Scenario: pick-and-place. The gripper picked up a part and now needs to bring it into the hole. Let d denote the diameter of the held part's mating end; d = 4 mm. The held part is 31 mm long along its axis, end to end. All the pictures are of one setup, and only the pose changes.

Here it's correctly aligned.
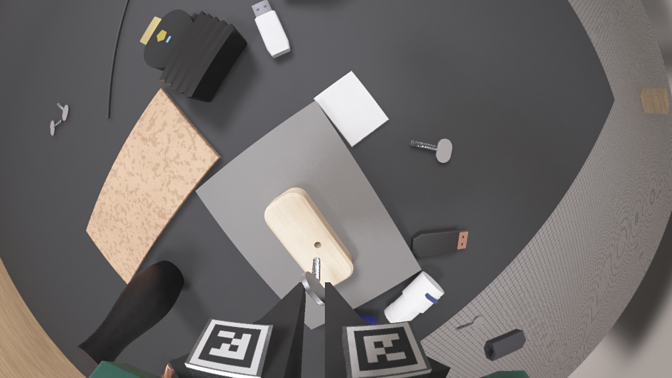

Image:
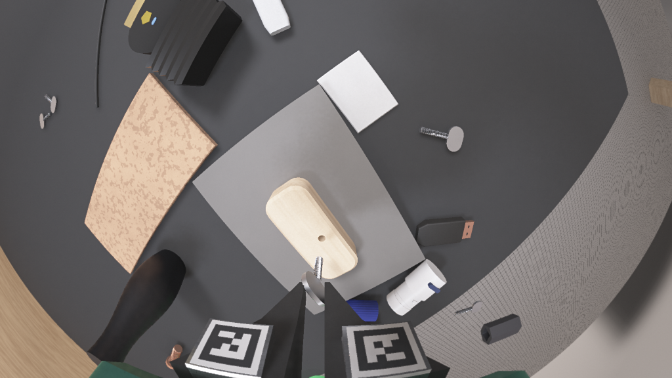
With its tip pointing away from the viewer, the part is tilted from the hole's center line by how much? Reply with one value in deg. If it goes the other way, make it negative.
7
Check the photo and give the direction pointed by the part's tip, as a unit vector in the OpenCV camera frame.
[0.01, -0.24, 0.97]

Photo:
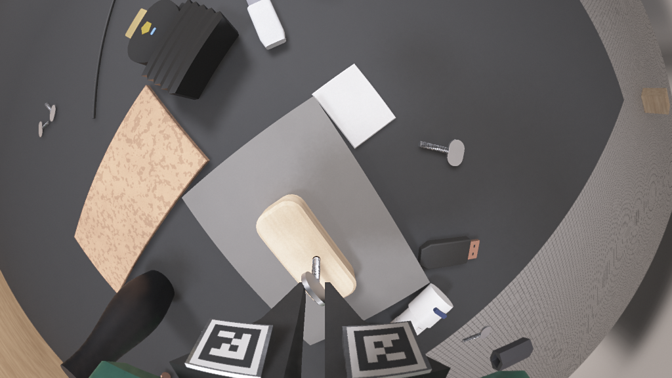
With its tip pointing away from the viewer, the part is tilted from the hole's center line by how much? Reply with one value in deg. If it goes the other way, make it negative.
0
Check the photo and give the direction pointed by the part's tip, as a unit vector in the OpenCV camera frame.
[-0.05, -0.22, 0.97]

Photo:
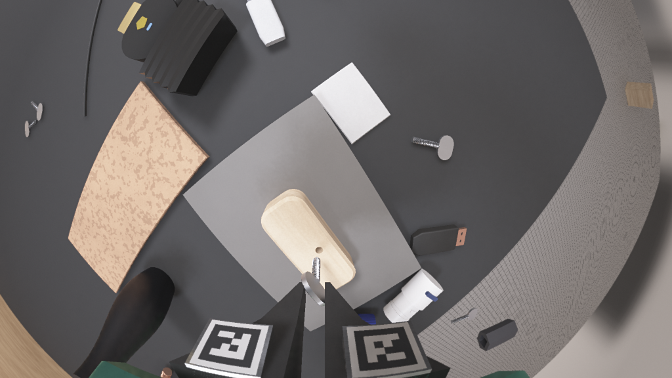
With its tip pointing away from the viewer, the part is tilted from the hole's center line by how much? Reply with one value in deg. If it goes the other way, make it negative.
4
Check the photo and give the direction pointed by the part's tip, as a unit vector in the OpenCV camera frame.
[-0.04, -0.22, 0.97]

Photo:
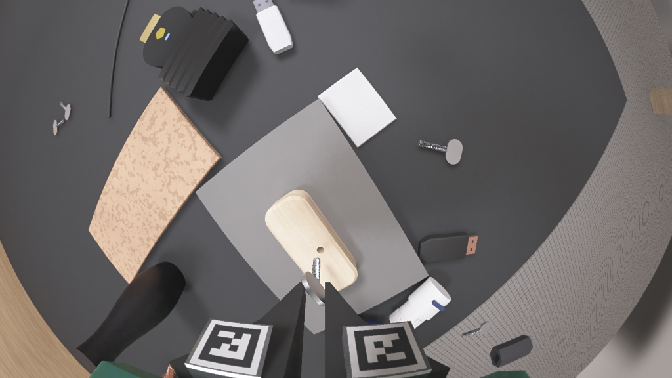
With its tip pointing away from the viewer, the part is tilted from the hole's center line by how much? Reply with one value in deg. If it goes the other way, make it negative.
1
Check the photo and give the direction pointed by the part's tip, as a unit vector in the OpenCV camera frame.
[-0.04, -0.22, 0.97]

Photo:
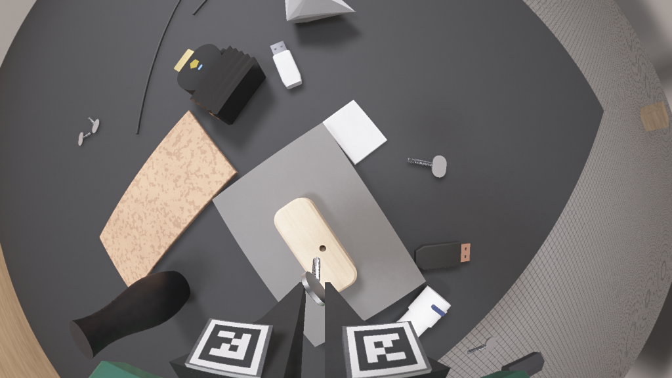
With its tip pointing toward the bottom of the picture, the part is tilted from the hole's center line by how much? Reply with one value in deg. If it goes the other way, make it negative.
-14
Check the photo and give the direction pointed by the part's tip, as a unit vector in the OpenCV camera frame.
[-0.04, -0.22, 0.97]

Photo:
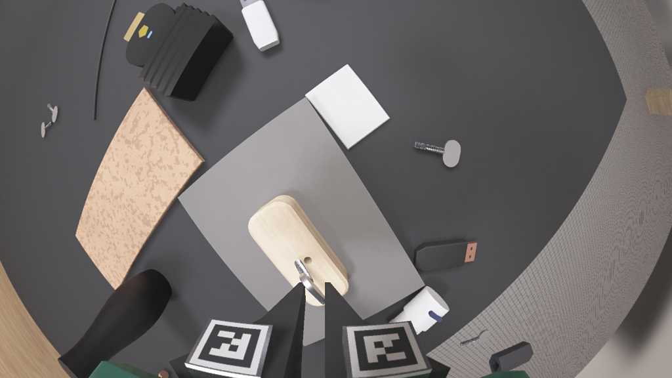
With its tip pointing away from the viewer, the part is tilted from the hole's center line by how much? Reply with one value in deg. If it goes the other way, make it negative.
6
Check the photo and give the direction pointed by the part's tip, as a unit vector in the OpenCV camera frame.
[-0.38, -0.18, 0.91]

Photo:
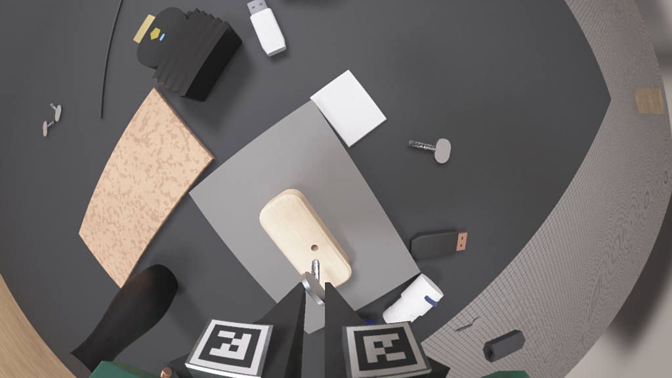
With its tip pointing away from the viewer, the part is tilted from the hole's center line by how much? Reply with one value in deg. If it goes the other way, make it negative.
2
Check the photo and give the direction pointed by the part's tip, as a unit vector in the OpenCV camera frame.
[-0.06, -0.18, 0.98]
